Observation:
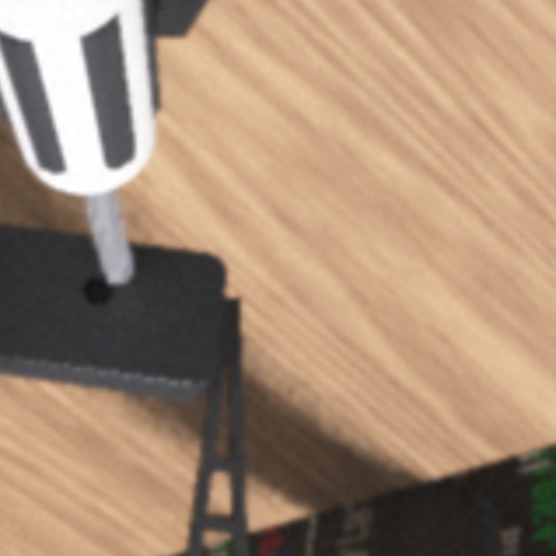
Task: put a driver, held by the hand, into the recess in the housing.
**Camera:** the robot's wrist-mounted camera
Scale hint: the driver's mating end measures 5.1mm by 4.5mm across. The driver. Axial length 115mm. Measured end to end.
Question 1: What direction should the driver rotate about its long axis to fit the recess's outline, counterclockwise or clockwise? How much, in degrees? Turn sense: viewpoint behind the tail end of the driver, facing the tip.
Hard to tell from this view: somewhere between 20° clockwise and 9° counterclockwise. I'd look again from closer, or from another side.
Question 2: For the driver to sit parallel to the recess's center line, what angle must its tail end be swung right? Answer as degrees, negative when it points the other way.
5
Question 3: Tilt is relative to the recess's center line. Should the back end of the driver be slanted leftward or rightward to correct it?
It should be slanted rightward.
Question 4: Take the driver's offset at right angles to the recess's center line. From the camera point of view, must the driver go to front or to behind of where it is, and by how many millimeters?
To front, 3.1 mm
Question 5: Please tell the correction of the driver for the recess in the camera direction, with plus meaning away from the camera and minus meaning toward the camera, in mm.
-3.1 mm
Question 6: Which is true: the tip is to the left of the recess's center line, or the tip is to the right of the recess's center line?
Right
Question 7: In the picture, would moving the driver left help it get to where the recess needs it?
Yes
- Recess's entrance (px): (98, 290)
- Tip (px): (118, 271)
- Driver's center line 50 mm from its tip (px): (96, 171)
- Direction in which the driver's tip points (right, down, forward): [0.11, 0.33, 0.94]
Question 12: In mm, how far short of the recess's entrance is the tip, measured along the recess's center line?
Unclear when looking along the axis: about 0 to 20 mm. A look from the side would help.
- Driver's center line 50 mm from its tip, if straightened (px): (128, 174)
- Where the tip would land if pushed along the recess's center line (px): (118, 275)
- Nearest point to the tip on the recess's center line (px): (98, 287)
